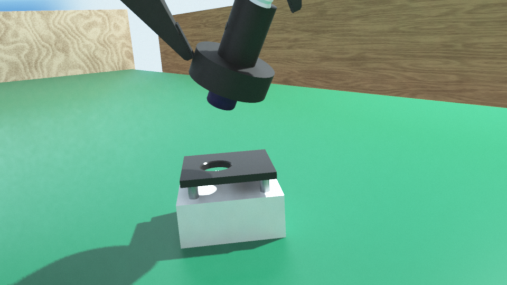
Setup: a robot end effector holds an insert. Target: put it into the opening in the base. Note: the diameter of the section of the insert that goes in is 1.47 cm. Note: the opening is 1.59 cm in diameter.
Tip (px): (220, 103)
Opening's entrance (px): (216, 165)
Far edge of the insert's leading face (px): (221, 98)
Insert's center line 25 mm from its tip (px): (237, 56)
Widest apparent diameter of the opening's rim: 31 px
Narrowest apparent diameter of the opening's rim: 9 px
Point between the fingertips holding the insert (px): (242, 34)
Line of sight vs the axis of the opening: 72°
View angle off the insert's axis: 68°
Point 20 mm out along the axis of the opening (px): (212, 127)
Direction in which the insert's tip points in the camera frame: [-0.34, 0.83, 0.43]
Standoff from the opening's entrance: 32.2 mm
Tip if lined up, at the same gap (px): (210, 104)
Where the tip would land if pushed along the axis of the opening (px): (225, 165)
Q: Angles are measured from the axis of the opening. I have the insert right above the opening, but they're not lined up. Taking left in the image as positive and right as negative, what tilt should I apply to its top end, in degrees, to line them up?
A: 22°
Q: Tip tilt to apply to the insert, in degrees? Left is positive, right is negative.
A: -22°
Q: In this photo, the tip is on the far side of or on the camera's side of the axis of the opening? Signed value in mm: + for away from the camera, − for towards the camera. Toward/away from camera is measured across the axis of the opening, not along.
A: -0.6
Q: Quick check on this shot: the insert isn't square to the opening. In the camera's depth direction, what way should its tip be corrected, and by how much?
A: Toward the camera, 15°
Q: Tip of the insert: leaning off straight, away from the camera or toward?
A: Away
